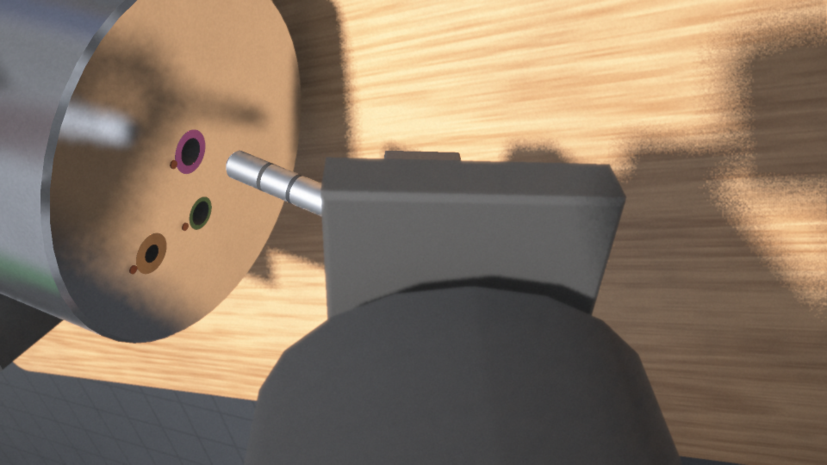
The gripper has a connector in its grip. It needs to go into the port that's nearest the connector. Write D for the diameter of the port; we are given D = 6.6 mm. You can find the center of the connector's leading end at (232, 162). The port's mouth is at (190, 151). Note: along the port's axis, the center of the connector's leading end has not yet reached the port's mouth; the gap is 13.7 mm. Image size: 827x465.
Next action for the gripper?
Swing the connector's rear end 5° toward the top of the picture and 3° further from the camera, pivoting on its tip. Move the connector 3.8 mm further from the camera. Then push it straight in.

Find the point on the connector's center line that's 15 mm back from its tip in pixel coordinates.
(288, 186)

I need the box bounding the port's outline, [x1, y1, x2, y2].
[181, 137, 199, 165]

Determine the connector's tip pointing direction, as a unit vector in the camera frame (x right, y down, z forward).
[-0.88, -0.36, 0.32]

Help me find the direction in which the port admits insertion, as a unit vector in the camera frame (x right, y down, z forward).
[-0.92, -0.29, 0.27]

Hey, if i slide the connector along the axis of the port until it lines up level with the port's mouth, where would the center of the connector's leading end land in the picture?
(181, 146)
